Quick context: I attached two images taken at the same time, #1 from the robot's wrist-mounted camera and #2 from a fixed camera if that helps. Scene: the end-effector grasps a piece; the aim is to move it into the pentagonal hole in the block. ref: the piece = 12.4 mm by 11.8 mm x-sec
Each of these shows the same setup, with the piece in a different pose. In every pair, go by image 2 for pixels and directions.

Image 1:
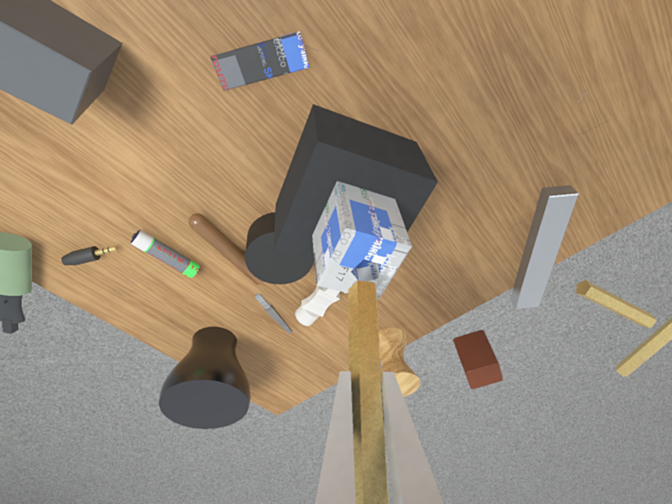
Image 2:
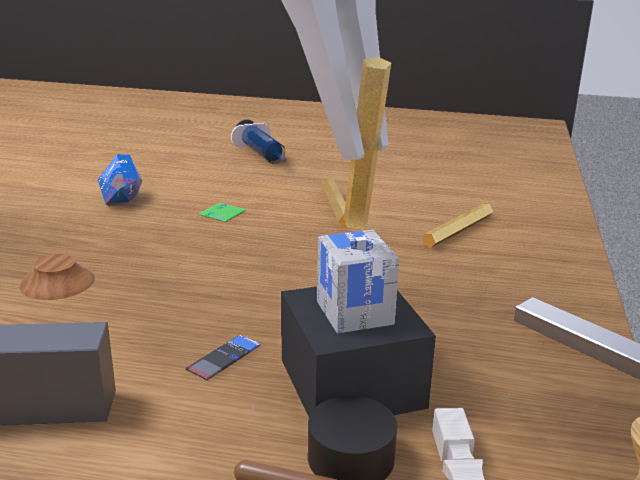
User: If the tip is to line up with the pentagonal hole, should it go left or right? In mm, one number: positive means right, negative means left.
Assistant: +4.2
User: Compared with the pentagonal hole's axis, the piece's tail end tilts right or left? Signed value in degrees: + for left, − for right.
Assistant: -4
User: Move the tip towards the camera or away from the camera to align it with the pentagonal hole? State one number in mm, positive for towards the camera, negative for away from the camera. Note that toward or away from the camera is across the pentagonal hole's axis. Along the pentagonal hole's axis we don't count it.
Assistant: -0.8
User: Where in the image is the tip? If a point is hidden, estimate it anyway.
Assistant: (355, 222)
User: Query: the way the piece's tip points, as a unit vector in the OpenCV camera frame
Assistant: [-0.09, 0.79, 0.61]

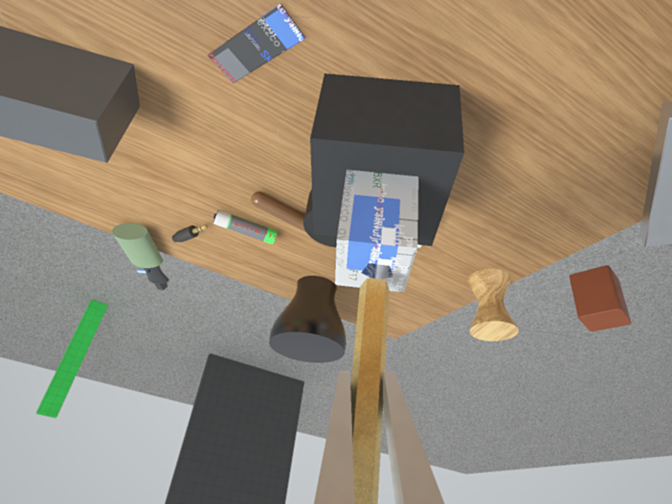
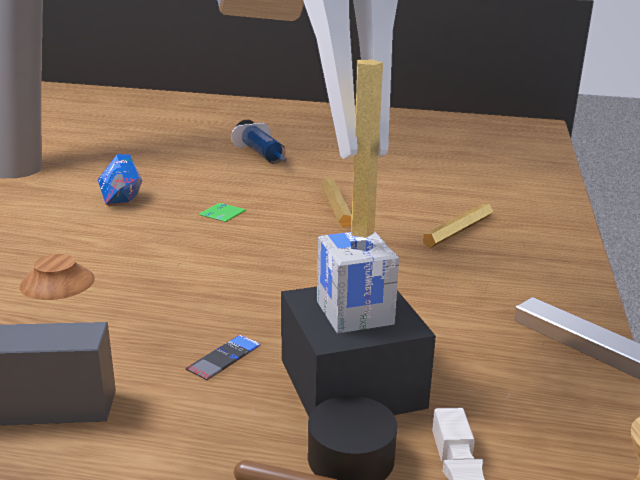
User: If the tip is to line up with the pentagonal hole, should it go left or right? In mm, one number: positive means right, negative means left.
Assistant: +0.7
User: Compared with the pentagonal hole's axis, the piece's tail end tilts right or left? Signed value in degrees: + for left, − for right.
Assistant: 0
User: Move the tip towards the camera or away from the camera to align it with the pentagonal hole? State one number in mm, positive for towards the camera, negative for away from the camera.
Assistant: 0.0
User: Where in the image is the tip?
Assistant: (361, 233)
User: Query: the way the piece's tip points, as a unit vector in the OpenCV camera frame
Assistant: [-0.02, 0.91, 0.42]

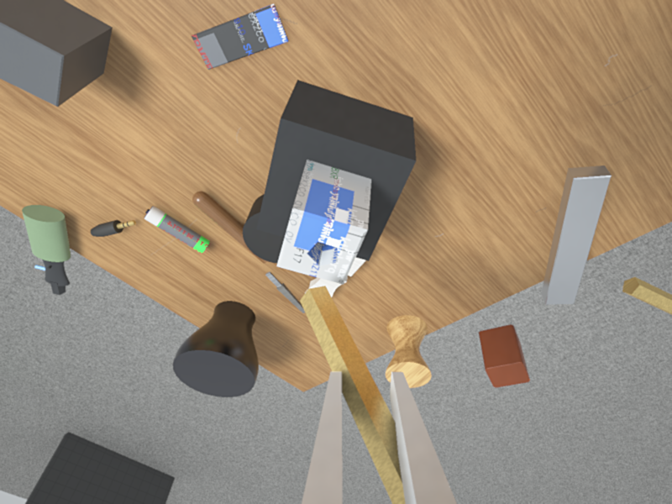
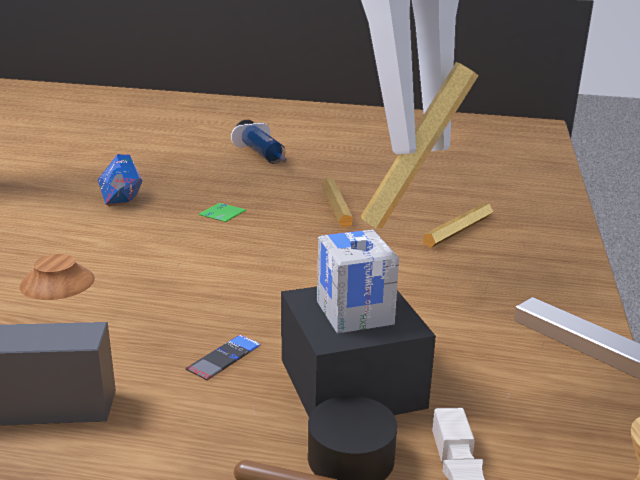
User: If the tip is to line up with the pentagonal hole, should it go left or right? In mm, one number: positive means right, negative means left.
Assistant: -3.6
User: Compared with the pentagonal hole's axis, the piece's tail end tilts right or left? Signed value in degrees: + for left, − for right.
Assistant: -29
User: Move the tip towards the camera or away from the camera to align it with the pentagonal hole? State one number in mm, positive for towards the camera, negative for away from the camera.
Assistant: -8.1
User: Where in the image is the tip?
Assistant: (370, 222)
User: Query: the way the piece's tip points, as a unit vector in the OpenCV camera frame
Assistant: [-0.51, 0.83, 0.22]

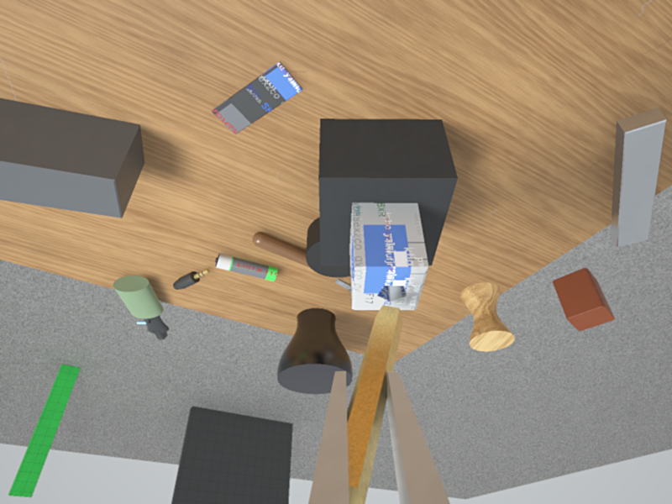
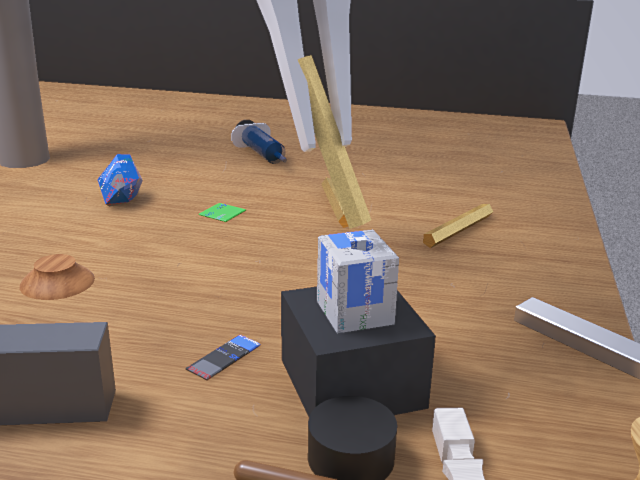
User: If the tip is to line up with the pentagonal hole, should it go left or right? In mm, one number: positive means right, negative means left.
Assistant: +2.1
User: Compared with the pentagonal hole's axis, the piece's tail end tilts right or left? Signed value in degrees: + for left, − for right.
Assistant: +23
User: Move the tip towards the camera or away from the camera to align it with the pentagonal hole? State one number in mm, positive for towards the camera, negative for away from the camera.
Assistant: -1.0
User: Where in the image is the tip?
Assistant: (359, 224)
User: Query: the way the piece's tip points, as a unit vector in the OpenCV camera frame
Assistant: [0.35, 0.93, 0.13]
